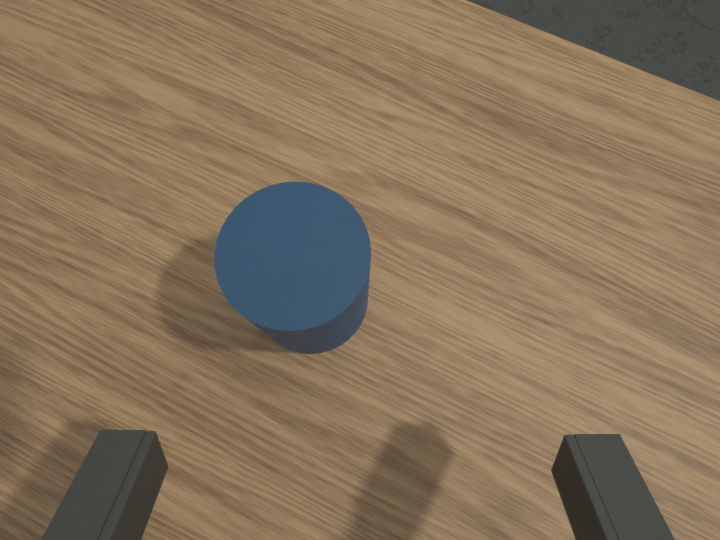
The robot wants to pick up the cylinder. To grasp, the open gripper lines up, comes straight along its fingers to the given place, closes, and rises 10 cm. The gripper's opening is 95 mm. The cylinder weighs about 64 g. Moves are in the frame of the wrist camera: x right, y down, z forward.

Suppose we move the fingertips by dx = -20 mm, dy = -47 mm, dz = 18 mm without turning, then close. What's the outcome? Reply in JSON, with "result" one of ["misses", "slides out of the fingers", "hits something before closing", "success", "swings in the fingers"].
{"result": "success"}

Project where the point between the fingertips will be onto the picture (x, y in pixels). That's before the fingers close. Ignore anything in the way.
(286, 255)

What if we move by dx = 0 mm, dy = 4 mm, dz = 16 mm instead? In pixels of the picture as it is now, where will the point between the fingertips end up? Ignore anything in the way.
(359, 444)
